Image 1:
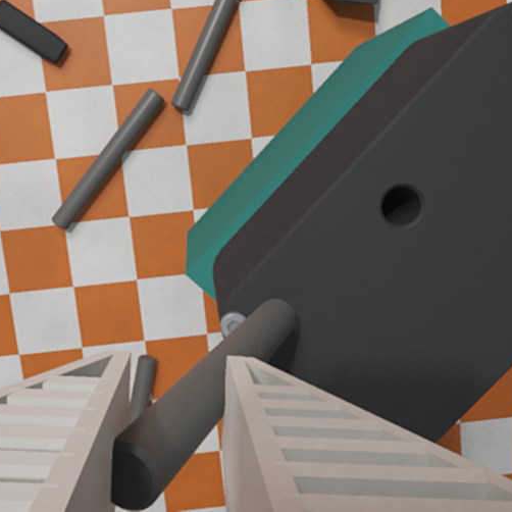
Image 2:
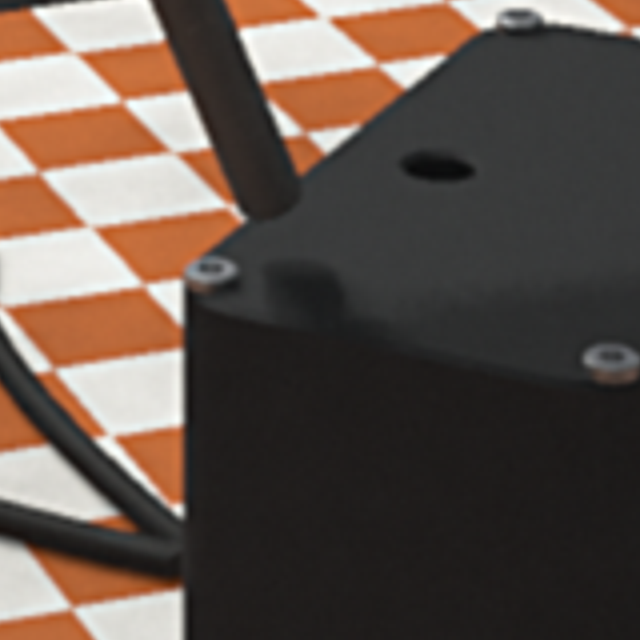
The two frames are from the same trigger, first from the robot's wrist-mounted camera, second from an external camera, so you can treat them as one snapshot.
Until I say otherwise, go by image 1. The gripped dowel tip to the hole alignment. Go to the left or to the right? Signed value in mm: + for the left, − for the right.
-29.4

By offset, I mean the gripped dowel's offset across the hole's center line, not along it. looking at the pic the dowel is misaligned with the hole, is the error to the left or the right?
to the left

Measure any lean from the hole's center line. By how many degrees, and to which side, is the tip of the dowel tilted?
21° to the right

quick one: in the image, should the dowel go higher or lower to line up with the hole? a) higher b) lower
a

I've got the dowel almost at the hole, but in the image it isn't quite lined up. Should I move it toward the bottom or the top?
top
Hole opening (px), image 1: (402, 206)
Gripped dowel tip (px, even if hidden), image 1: (276, 317)
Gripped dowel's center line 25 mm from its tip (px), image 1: (244, 352)
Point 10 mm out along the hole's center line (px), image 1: (417, 212)
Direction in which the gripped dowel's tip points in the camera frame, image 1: [0.33, -0.14, 0.93]
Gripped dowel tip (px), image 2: (273, 204)
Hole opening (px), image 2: (440, 165)
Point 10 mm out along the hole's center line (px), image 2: (441, 93)
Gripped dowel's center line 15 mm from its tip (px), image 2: (230, 103)
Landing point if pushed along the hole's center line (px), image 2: (272, 262)
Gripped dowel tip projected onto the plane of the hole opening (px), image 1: (272, 307)

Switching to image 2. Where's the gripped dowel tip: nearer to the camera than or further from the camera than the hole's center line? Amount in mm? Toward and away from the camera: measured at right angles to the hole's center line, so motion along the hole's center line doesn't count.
Nearer, 31.4 mm

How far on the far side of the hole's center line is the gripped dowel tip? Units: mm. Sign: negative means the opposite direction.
-31.4

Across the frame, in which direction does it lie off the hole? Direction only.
left
